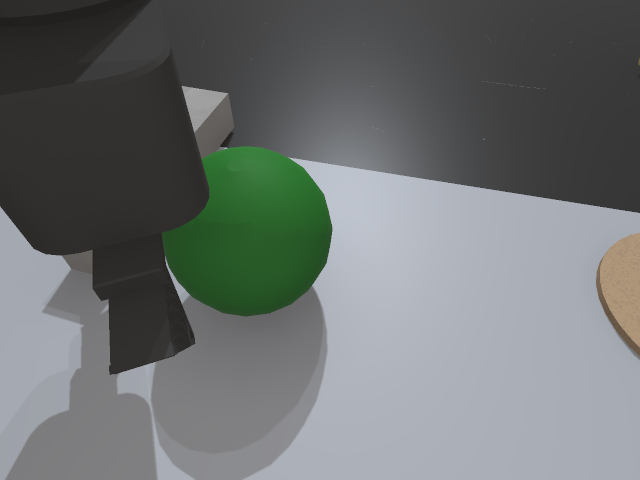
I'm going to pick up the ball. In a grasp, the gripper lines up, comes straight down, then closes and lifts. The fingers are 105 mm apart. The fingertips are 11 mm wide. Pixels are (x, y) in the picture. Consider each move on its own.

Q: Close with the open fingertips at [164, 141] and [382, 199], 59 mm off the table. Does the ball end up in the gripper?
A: No.

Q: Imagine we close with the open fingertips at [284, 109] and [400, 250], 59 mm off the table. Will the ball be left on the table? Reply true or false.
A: true

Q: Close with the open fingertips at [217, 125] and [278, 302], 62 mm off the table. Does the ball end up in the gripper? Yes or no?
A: No

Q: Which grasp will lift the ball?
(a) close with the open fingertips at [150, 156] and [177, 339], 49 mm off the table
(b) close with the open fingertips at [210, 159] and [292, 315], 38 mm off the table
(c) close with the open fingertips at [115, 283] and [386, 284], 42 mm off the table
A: (b)
